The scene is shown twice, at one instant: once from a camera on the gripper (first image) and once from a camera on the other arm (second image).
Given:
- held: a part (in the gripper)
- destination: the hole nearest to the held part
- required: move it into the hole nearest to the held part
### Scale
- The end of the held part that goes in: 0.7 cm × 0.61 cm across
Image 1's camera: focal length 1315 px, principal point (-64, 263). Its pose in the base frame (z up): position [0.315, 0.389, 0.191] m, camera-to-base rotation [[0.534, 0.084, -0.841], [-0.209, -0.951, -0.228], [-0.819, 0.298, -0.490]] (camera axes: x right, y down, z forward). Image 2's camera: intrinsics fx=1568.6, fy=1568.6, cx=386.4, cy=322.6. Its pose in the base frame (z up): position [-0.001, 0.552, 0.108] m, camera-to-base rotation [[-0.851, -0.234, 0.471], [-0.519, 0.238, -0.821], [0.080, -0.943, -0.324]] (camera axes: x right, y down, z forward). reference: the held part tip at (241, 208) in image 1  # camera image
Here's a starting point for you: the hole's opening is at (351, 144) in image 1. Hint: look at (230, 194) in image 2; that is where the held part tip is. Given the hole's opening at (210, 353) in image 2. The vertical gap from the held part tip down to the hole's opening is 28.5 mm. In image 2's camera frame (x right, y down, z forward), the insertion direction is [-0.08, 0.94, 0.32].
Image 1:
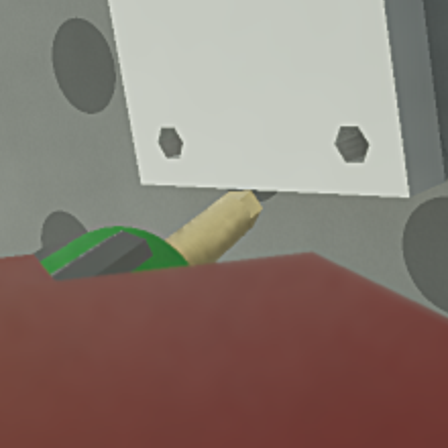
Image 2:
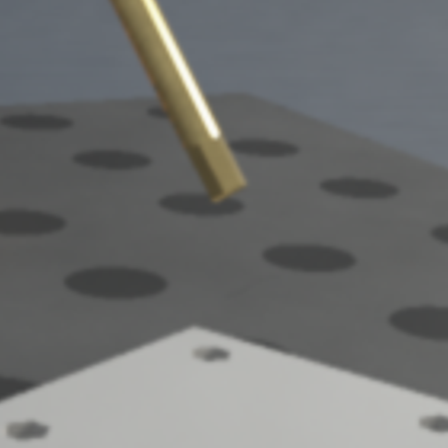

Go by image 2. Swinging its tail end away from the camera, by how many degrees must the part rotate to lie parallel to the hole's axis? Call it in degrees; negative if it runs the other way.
-16.7
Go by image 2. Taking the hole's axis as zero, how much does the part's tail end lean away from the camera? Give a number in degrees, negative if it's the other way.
16.7
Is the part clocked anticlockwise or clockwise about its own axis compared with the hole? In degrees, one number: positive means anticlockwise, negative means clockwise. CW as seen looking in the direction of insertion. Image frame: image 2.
-2.9
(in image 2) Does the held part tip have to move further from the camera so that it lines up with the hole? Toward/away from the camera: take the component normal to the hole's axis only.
no
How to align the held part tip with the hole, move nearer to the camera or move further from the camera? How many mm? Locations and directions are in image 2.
3.0 mm nearer
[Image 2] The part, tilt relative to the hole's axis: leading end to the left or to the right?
right
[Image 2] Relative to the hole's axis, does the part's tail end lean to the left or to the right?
left
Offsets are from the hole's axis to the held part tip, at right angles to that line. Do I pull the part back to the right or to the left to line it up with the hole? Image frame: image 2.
left
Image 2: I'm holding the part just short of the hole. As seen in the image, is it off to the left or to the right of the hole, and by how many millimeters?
To the right, 2.1 mm
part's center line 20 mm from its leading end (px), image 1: (215, 230)
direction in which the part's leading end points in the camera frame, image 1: [0.41, -0.21, 0.89]
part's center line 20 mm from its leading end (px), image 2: (177, 90)
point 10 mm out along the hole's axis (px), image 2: (213, 300)
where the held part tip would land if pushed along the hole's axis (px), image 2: (222, 348)
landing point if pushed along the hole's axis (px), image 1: (354, 164)
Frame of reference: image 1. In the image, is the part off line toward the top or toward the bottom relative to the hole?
Toward the bottom
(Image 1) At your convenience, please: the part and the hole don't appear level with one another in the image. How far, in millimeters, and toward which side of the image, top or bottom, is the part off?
Toward the bottom, 3.5 mm
